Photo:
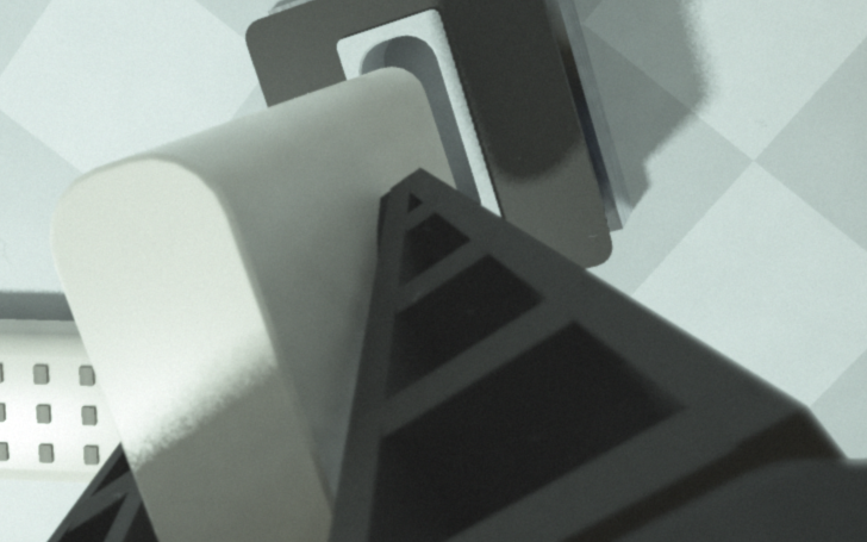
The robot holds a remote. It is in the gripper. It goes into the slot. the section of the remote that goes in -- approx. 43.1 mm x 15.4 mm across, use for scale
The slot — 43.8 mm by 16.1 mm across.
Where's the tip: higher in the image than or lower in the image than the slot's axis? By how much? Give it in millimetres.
3.2 mm lower

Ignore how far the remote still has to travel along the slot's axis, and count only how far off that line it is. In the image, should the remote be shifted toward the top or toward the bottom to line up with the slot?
Toward the top

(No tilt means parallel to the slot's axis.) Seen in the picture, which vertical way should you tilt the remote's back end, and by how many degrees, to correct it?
Down, 2°

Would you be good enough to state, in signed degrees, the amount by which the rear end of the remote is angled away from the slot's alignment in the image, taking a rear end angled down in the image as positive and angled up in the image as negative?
-2°

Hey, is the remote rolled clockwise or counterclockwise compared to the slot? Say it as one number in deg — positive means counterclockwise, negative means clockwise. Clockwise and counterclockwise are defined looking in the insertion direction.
1

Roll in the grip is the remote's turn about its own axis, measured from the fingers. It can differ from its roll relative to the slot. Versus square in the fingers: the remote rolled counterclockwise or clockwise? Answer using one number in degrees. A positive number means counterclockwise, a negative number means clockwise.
-19

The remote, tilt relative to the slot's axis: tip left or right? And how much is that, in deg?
1° right

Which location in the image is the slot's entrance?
(421, 141)

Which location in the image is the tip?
(411, 186)

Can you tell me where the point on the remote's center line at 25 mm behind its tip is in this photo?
(386, 217)

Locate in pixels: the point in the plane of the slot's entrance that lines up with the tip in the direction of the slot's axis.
(430, 156)

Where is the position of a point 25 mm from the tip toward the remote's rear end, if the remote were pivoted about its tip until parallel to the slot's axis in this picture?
(387, 223)

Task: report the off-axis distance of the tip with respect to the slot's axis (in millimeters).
3.7
